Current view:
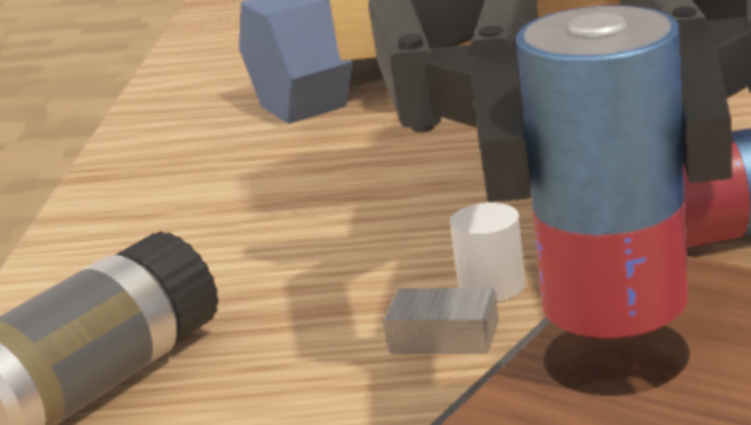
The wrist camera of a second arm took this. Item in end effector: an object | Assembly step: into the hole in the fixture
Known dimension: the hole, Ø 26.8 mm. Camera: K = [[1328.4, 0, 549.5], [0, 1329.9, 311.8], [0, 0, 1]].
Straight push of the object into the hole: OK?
Yes. It's lined up and straight, so guide it straight in.
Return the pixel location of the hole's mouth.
(616, 354)
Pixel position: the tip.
(614, 301)
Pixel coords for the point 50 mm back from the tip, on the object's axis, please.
(597, 29)
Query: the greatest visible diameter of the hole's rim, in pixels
146 px
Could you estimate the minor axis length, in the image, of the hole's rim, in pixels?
78 px
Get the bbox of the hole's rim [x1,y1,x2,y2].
[543, 317, 689, 396]
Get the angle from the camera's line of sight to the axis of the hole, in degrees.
58 degrees
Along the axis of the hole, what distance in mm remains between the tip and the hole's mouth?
11.4 mm
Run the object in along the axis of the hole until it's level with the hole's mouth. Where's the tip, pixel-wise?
(618, 355)
